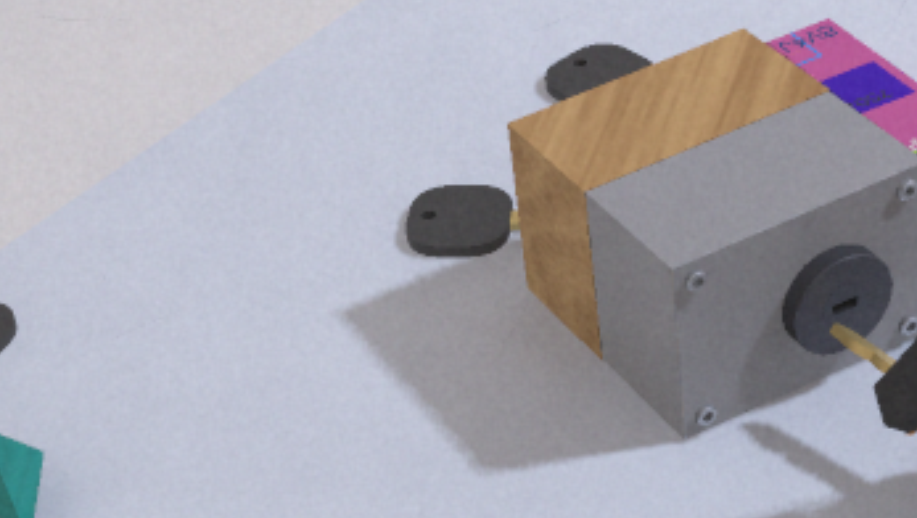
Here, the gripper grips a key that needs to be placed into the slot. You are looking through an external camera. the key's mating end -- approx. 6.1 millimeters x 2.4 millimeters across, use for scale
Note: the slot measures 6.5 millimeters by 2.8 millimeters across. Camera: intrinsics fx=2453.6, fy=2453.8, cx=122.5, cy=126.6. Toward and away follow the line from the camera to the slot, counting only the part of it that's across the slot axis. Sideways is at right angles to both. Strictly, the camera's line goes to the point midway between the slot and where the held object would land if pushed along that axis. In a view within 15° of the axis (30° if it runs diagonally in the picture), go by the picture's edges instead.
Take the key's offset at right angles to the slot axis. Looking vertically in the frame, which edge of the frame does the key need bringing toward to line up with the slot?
The top edge

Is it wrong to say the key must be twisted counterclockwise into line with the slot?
No

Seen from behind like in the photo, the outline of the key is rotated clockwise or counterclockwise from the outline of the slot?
clockwise

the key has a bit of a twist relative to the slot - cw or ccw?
cw

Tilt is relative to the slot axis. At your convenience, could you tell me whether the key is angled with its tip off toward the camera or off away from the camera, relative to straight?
Toward

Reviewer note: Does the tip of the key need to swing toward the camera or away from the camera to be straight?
The tip needs to swing 10° away from the camera.

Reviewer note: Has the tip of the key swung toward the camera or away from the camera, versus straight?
The tip has swung 10° toward the camera.

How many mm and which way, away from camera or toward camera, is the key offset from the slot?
3.8 mm toward the camera.

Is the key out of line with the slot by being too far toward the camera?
Yes

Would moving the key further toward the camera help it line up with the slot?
No
